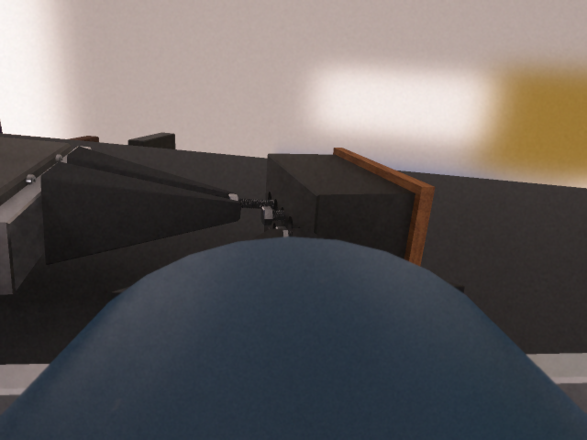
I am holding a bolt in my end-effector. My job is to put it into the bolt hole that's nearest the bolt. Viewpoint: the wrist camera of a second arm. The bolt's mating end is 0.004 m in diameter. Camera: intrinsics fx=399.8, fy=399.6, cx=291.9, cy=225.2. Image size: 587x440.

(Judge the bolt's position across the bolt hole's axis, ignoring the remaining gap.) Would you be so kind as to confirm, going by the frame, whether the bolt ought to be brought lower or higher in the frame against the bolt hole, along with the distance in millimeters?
Lower, 0.8 mm
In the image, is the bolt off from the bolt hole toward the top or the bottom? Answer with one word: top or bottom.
top
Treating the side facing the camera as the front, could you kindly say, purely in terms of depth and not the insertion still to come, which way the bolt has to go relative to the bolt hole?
Toward the front
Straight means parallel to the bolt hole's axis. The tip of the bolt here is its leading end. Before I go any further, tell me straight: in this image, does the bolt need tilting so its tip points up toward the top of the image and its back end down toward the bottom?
Yes
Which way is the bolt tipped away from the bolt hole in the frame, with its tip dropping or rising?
dropping
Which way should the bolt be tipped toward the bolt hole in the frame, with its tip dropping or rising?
rising
